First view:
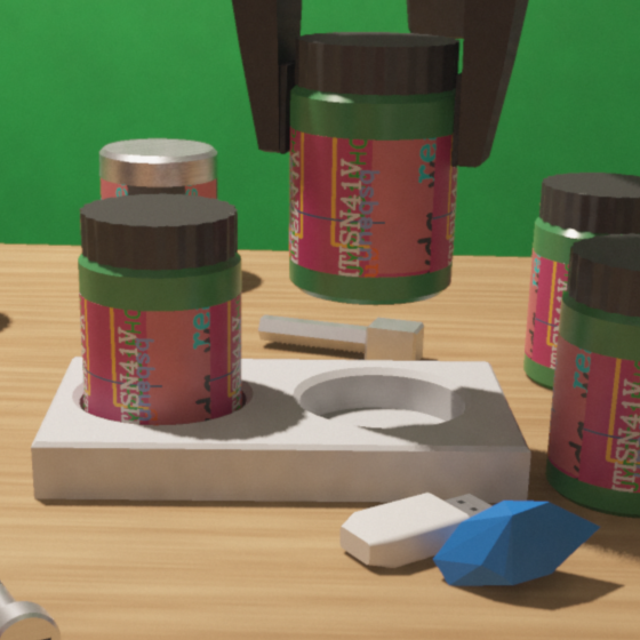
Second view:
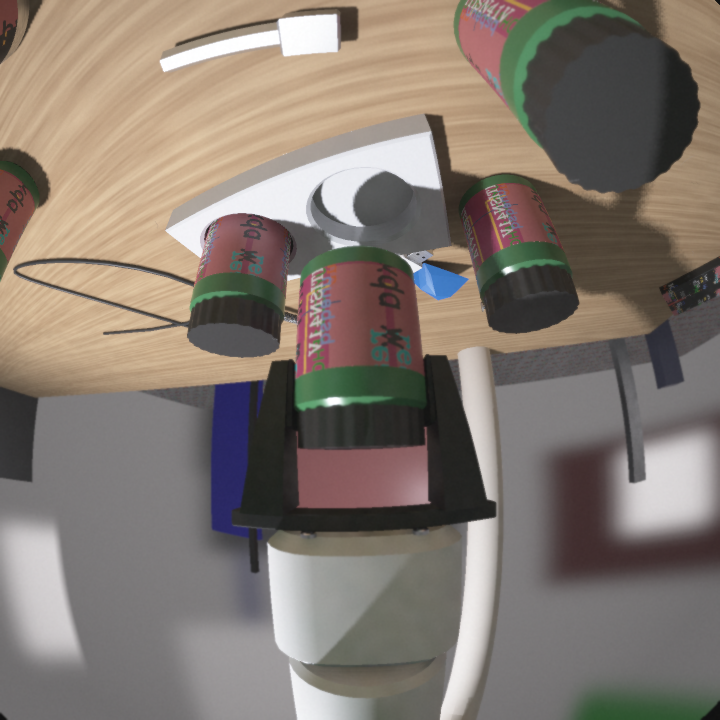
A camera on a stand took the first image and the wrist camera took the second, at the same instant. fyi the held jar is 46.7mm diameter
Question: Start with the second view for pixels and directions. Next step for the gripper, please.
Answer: Move the held jar 4.3 mm right and 3.4 mm toward the camera. Then push it straight in.
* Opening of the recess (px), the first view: (382, 395)
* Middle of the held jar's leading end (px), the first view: (370, 284)
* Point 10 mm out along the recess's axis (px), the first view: (383, 363)
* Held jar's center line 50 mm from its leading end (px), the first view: (375, 108)
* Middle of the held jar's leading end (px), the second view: (357, 277)
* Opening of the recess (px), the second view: (363, 211)
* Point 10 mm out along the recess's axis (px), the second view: (364, 227)
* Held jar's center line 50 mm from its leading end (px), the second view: (360, 397)
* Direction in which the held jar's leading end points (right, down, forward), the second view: [-0.02, -0.95, 0.32]
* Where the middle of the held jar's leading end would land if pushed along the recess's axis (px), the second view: (354, 217)
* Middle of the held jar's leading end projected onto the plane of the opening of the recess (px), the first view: (365, 397)
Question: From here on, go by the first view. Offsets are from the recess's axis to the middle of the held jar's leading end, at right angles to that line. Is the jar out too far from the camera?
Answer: No
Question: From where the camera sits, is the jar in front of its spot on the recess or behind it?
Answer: in front
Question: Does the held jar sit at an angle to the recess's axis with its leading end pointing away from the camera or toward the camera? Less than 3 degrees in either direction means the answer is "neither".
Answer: neither
